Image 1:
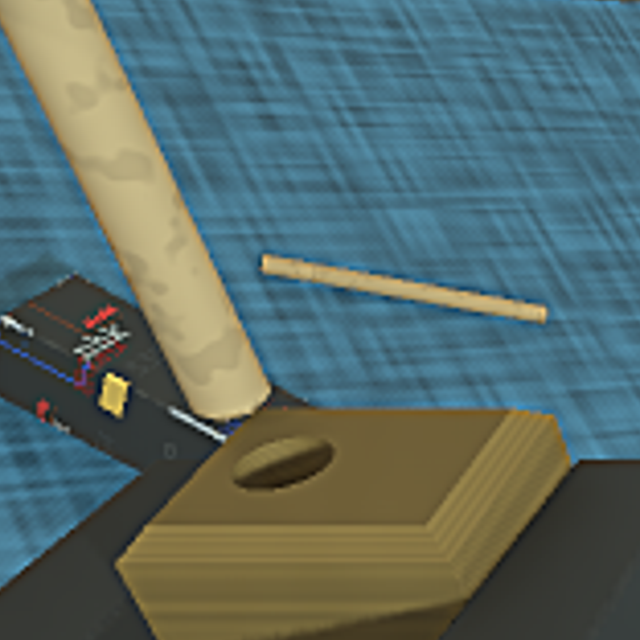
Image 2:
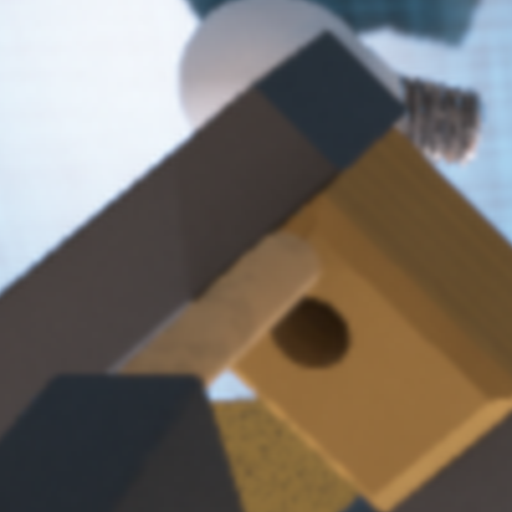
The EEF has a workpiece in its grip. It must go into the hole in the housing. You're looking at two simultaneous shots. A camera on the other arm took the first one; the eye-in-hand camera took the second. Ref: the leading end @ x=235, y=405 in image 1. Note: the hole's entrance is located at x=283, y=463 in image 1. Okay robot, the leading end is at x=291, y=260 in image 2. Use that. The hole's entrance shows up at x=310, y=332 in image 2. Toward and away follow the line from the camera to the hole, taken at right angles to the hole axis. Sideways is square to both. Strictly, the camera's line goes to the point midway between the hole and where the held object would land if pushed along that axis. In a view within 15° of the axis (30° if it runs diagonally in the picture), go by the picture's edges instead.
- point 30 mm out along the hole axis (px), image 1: x=79, y=32
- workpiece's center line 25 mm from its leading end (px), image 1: x=67, y=56
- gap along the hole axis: 1.6 mm
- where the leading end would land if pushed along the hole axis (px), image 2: x=299, y=252
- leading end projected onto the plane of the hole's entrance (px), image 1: x=244, y=425

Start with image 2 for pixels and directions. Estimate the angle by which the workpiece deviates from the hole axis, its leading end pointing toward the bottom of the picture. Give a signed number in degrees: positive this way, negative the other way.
0

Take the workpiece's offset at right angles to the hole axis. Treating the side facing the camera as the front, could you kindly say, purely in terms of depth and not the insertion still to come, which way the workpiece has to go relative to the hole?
Toward the back

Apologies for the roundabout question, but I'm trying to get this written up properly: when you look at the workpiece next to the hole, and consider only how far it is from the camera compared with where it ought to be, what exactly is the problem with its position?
It's too close to the camera

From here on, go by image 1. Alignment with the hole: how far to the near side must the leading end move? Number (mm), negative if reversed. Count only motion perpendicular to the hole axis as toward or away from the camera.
6.5

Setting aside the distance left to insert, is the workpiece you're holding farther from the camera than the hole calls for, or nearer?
Farther
